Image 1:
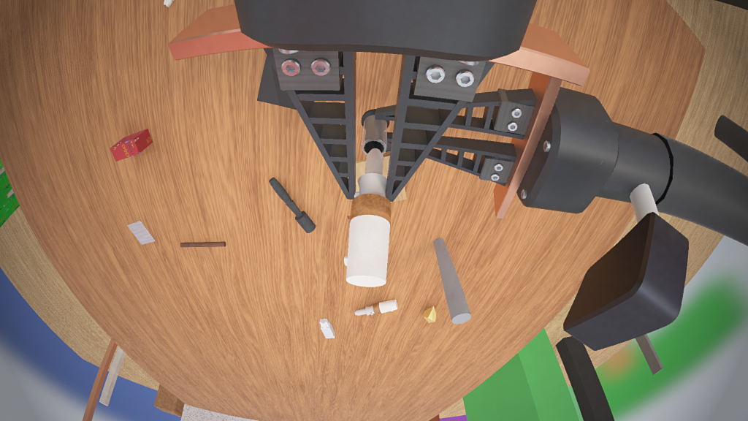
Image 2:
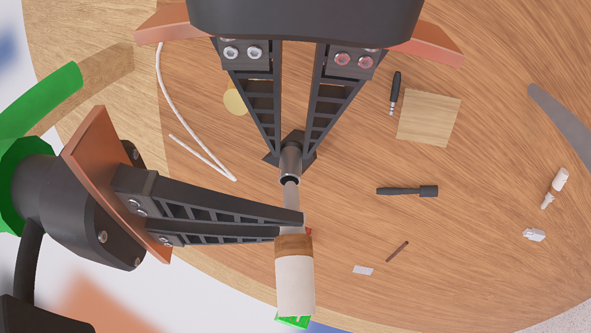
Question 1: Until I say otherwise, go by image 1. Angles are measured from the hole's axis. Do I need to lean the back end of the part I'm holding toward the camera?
Yes.
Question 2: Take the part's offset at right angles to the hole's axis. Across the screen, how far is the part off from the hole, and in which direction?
0.8 mm to the right
